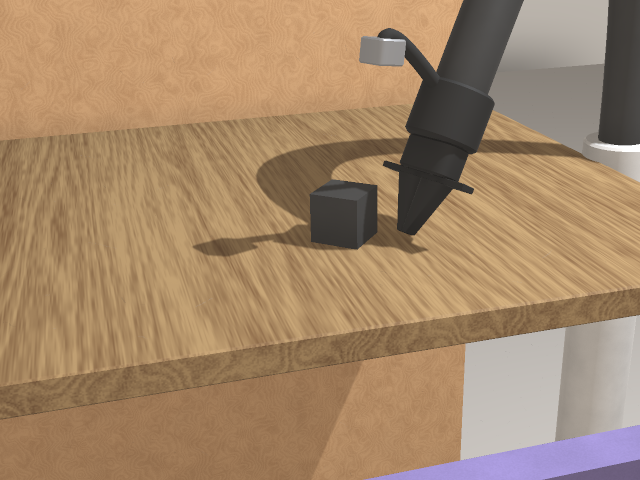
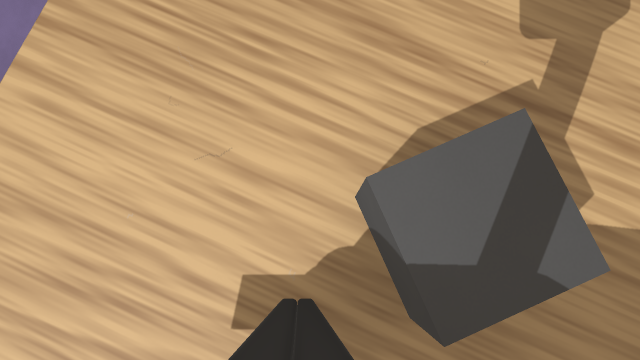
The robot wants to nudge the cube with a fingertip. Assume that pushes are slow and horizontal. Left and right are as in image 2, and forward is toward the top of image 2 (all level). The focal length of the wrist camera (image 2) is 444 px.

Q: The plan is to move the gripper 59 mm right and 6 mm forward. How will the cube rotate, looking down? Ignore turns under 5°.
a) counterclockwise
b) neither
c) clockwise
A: a

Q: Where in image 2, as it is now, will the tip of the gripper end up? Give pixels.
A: [465, 298]

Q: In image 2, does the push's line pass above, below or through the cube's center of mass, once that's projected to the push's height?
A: Below it
